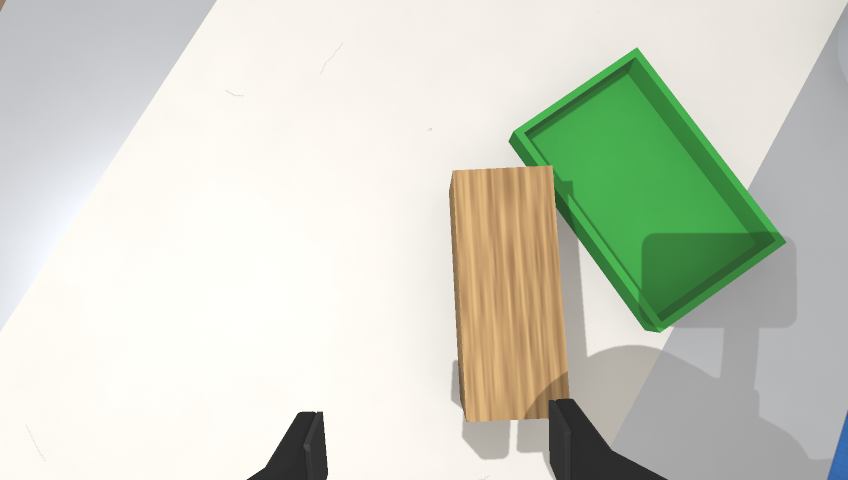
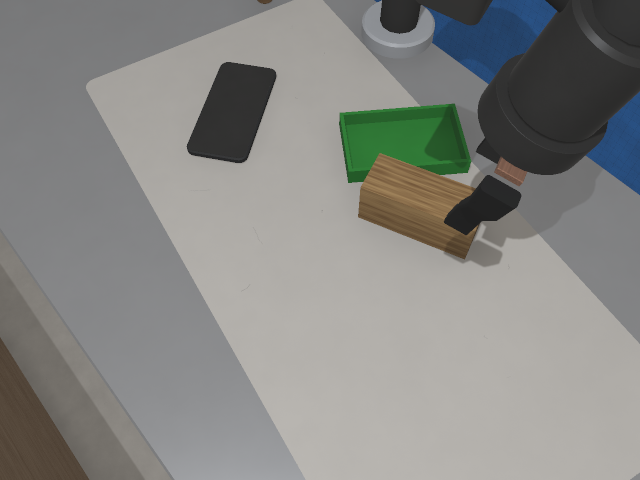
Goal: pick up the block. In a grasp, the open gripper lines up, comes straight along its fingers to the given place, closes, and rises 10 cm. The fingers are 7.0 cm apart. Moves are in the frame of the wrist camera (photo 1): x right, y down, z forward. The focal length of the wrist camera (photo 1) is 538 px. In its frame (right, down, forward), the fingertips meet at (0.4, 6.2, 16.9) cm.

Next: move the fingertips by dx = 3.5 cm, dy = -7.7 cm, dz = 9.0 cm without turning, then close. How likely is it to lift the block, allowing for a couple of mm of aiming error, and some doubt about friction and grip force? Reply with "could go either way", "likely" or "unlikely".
likely

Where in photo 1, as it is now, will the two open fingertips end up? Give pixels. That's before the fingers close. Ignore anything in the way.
(431, 211) and (577, 203)

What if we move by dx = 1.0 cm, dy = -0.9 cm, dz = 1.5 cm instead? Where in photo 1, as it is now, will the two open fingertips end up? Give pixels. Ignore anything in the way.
(362, 400) and (567, 390)
